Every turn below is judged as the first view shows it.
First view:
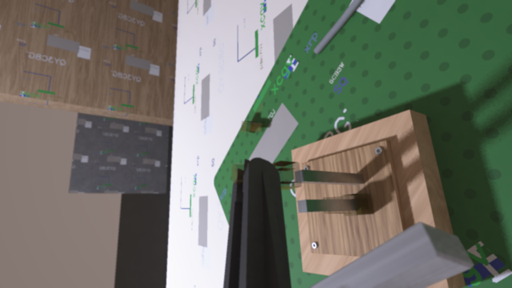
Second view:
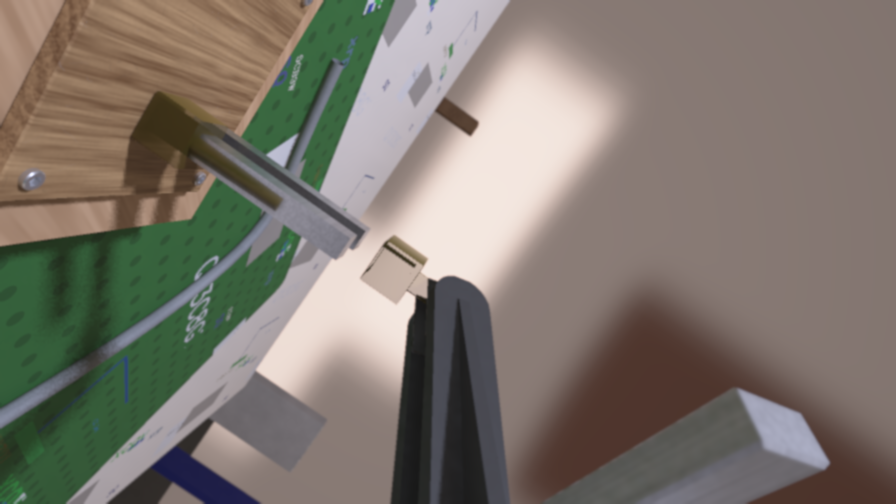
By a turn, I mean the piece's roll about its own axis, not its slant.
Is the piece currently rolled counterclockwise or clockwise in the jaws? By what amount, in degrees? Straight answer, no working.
Clockwise, 24.8 degrees
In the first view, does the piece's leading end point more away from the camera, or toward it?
Away
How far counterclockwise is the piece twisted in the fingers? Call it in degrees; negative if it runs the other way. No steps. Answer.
-24.8
